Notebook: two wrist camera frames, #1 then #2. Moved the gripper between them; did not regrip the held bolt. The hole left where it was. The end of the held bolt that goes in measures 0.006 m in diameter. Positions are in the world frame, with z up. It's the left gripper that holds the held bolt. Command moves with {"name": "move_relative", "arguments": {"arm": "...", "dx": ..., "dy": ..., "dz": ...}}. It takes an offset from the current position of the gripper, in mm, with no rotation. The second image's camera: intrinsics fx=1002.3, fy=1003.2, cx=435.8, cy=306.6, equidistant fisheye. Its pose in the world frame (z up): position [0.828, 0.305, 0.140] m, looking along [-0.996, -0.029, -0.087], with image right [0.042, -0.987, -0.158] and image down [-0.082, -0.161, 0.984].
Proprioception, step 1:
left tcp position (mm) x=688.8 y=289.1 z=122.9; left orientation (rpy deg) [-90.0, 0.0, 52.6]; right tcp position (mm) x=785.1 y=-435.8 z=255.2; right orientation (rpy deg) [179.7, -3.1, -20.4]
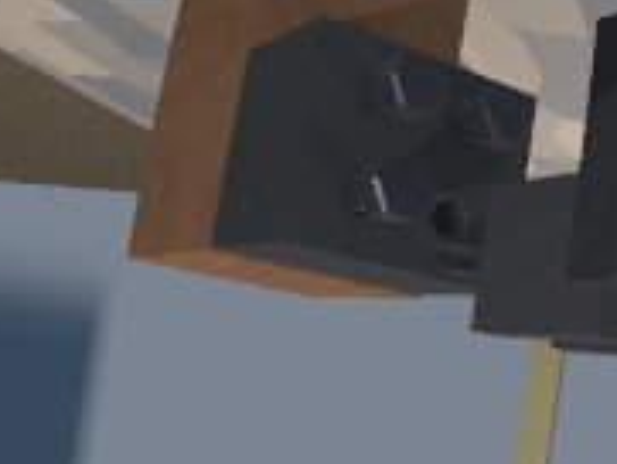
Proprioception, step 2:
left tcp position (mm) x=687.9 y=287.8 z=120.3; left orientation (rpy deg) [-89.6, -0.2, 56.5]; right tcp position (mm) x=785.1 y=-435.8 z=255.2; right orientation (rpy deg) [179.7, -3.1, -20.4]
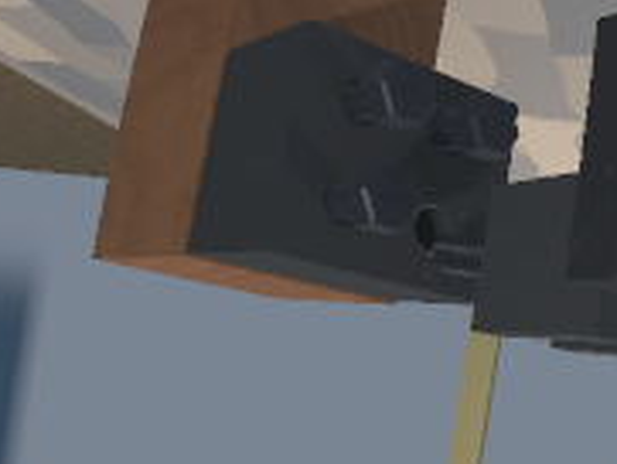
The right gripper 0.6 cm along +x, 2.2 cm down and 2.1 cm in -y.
{"name": "move_relative", "arguments": {"arm": "right", "dx": 6.0, "dy": -21.0, "dz": -22.0}}
